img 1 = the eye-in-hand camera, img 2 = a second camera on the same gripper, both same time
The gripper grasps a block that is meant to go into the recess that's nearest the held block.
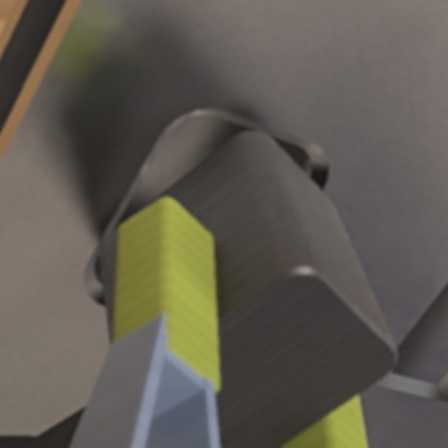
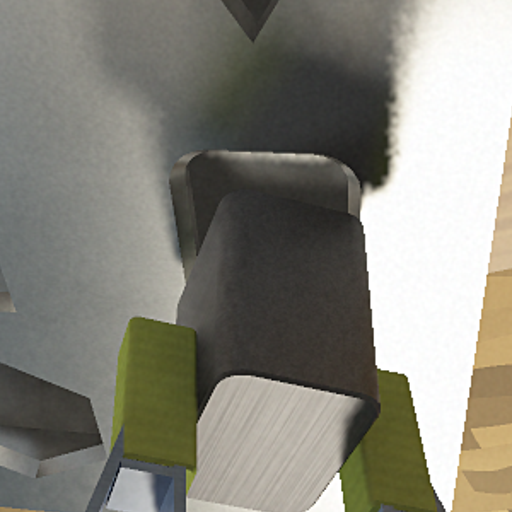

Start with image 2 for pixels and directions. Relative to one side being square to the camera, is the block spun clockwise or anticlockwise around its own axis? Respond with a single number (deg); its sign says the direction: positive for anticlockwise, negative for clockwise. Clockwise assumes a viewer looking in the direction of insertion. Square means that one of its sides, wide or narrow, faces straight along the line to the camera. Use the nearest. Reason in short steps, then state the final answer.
Across its leading end, its midline runs from [200, 254] to [330, 284]
Square to the camera, that would run from [198, 270] to [335, 269]
So it's rolled about 19° clockwise
Final answer: -19
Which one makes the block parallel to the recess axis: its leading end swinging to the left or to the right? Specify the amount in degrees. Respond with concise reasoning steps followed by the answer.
Leading end at [266, 269]
30 mm back along its center line: [266, 431]
If it were straight, that would be at [236, 429]
The difference has a component of 30.0 px to the right
At about 7.42 px/mm, that's 30.0 / 7.42 = 4.0 mm
Its rear end leans asin(4.0 / 30) = 8° that way, so its leading end points to the left
Final answer: Right, 8°
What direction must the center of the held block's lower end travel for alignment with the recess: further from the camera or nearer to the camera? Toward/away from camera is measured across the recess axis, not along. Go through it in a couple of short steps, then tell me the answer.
Image 2: leading end at [266, 269], recess at [267, 244]
Image 1: leading end at [217, 231], recess at [205, 227]
Let g be the gap along the axis, d the offset away from image 2's camera, and s the offset to the right in image 2
s ≈ 0.6 mm
In image 2 it looks 3.9 mm out along the axis: 0.72 g + 0.7 d = 3.9
In image 1 it looks 1.3 mm out along the axis: 0.65 g - 0.4 d - 0.65 s = 1.3
Solving: g = 3.7 mm, d = 1.8 mm
Final answer: Nearer
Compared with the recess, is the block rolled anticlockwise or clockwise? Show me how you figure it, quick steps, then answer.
Across its leading end, its midline runs from [200, 254] to [330, 284]
Matched to the recess, that would run from [198, 272] to [335, 266]
So it's rolled about 22° clockwise
Final answer: Clockwise
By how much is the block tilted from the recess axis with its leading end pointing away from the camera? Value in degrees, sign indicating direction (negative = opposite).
+1
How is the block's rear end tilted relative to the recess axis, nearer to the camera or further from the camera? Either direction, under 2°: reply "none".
none
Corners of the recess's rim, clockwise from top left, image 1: [189, 112], [329, 162], [219, 325], [84, 291]
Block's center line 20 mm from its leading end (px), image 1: [240, 316]
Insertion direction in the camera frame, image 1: [-0.24, -0.61, 0.76]
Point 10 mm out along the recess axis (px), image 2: [258, 291]
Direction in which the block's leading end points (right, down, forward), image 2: [0.04, -0.75, 0.66]
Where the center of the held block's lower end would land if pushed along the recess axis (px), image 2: [269, 252]
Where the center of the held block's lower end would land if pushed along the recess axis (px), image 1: [210, 217]
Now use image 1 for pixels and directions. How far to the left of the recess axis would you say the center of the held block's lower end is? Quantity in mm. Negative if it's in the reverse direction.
-1.3
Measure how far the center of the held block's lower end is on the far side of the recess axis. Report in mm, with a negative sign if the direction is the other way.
-1.4
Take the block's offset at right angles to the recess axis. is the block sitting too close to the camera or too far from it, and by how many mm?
too close to the camera, 1.4 mm
